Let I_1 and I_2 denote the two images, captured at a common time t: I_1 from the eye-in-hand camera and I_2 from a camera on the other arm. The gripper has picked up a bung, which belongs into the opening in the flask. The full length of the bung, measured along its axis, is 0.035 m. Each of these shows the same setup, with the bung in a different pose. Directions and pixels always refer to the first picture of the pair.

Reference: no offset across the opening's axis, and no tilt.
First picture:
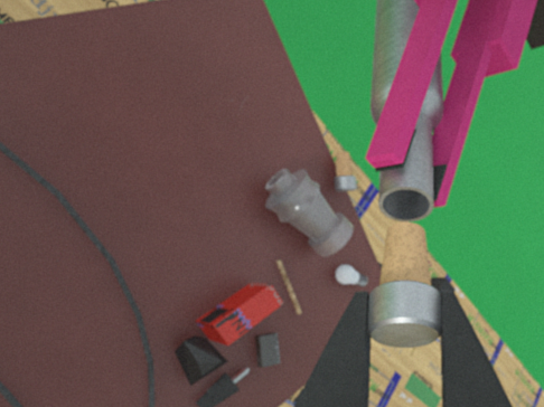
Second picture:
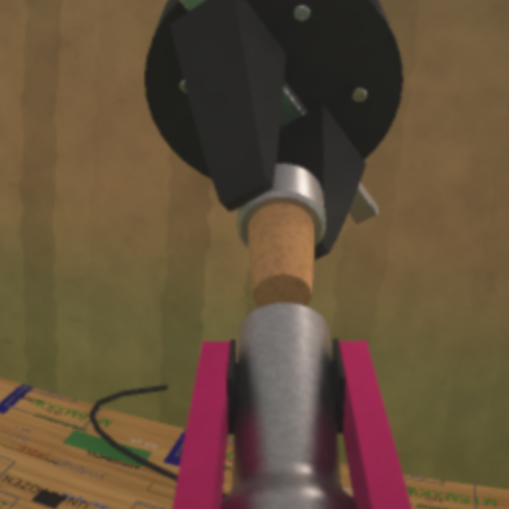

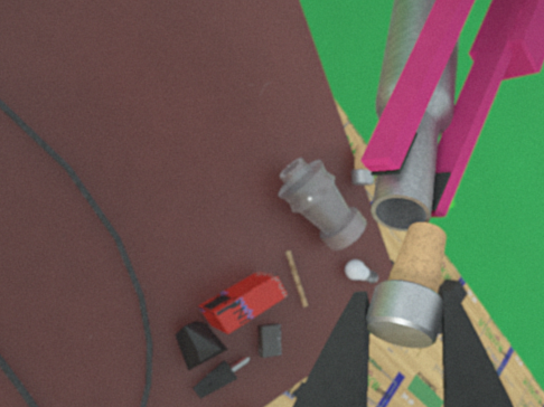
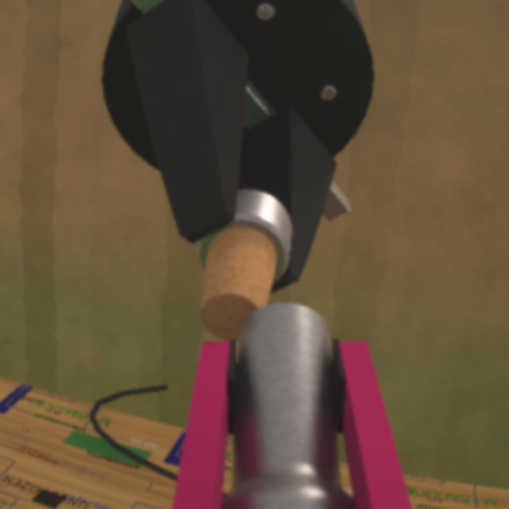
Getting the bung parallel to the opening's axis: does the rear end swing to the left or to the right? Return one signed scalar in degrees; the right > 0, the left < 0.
8
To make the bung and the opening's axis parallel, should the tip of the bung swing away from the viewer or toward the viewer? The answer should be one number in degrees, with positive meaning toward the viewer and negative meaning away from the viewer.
-2
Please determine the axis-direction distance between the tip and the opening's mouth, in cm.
0.2

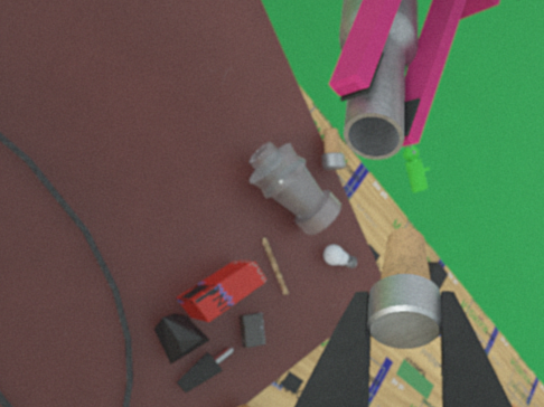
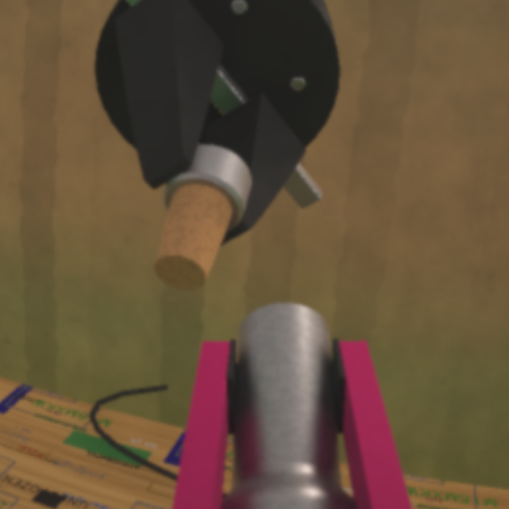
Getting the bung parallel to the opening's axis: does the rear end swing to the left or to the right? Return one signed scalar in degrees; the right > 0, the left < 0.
1
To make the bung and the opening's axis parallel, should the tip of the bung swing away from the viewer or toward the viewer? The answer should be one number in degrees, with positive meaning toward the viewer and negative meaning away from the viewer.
11
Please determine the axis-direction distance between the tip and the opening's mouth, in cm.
2.3

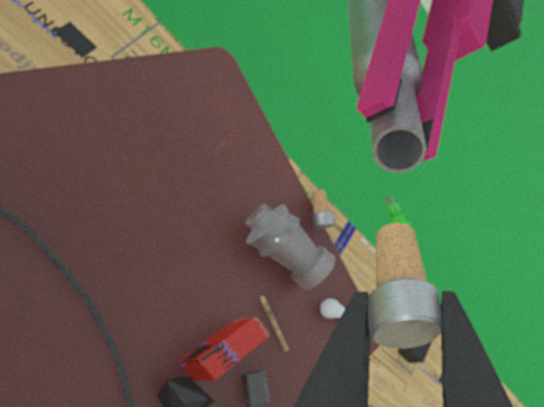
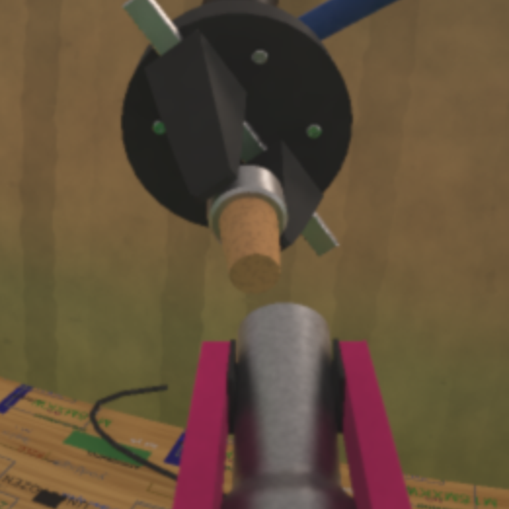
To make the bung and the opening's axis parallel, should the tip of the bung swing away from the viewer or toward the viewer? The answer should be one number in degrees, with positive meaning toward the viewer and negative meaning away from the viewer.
-7
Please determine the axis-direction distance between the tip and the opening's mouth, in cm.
2.8

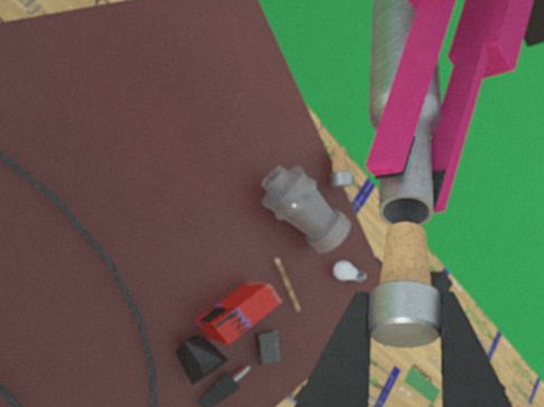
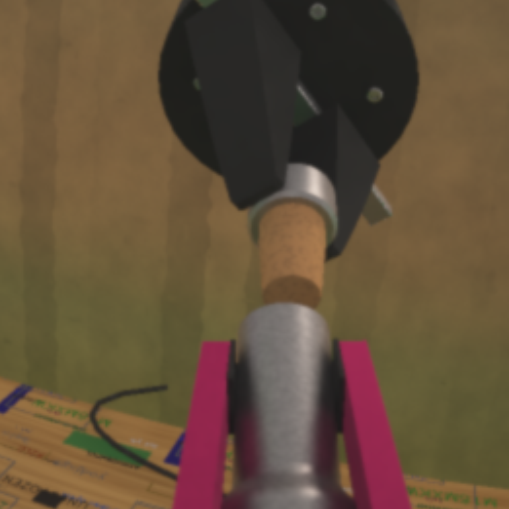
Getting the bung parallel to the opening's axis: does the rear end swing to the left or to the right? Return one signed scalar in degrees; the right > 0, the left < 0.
1
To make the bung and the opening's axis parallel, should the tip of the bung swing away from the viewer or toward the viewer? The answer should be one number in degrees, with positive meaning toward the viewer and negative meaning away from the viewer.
1
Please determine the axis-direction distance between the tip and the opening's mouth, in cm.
1.0

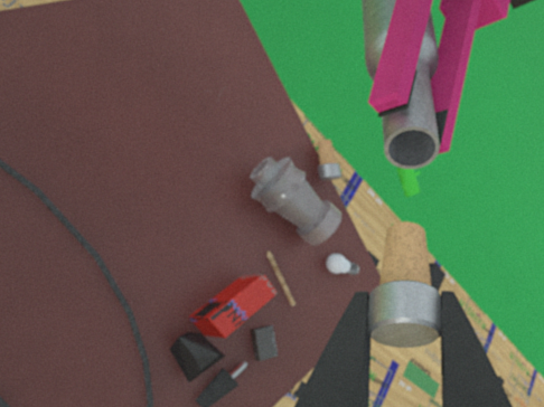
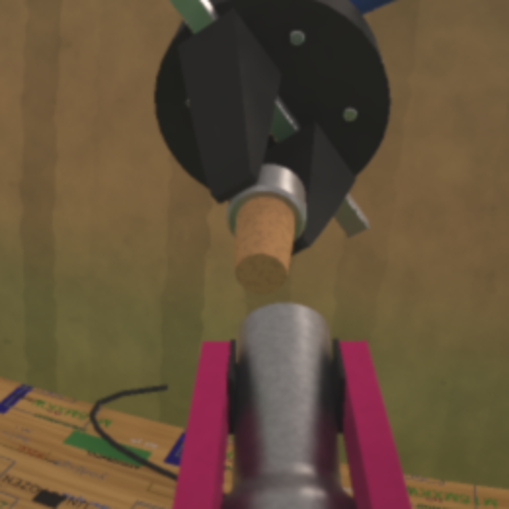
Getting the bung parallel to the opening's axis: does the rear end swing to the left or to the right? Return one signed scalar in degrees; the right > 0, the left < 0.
5
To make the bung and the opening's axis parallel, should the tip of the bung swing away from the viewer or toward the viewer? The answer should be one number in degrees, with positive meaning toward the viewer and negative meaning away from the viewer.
0
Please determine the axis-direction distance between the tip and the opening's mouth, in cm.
2.7
